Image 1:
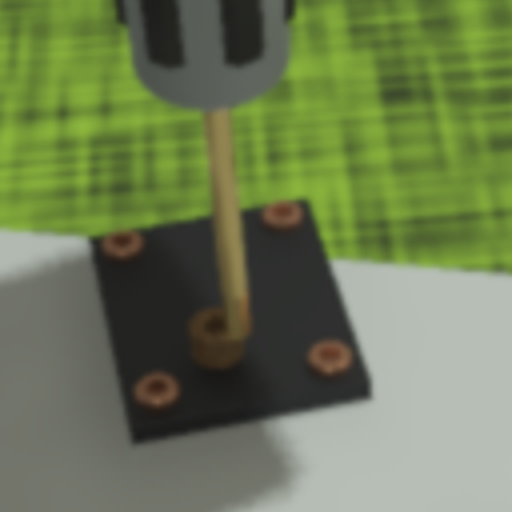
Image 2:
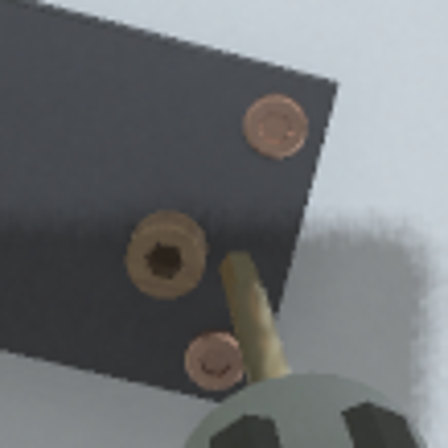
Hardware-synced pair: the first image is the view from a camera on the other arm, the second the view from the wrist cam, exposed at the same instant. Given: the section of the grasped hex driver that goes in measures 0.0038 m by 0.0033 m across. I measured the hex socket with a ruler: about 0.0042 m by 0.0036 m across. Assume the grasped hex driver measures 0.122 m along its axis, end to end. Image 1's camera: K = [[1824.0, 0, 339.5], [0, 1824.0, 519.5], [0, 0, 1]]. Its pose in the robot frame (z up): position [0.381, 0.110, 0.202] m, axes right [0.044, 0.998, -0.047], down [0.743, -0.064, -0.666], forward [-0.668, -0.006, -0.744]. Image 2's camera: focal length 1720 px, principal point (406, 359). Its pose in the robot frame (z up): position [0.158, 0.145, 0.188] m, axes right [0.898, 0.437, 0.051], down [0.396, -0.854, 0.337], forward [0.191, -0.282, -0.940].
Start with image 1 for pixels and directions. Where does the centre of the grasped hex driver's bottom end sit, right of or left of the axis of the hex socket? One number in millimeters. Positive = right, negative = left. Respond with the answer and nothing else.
3

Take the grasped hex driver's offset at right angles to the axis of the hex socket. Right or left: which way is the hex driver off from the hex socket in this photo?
It's off to the right.

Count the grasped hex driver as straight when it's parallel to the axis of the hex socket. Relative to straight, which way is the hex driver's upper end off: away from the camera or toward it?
Its upper end is off toward the camera.

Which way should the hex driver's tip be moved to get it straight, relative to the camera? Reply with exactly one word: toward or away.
toward

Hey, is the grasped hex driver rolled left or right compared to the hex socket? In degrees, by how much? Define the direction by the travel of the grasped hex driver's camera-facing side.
Hard to tell from this view: probably between 14° left and 14° right. I'd look again from closer, or from another side.

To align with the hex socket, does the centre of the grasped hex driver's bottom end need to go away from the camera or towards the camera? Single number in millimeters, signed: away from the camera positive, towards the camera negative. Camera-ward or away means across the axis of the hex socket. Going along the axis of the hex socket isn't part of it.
7
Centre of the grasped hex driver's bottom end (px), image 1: (238, 333)
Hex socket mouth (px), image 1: (214, 323)
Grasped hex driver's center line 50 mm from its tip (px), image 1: (214, 84)
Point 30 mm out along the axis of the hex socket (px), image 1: (194, 168)
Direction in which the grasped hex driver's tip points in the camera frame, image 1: [0.02, 0.56, 0.83]
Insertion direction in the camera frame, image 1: [0.05, 0.67, 0.74]
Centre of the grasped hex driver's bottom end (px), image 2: (237, 266)
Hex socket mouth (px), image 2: (164, 262)
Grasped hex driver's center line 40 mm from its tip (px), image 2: (280, 418)
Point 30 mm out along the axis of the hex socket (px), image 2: (138, 356)
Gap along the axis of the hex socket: 4 mm
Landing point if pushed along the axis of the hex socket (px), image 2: (239, 256)
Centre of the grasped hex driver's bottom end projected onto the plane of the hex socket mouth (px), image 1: (240, 351)

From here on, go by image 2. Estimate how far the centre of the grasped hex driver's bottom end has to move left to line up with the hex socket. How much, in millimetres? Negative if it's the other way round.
8

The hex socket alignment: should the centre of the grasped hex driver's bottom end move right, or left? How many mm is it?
Left, 8 mm
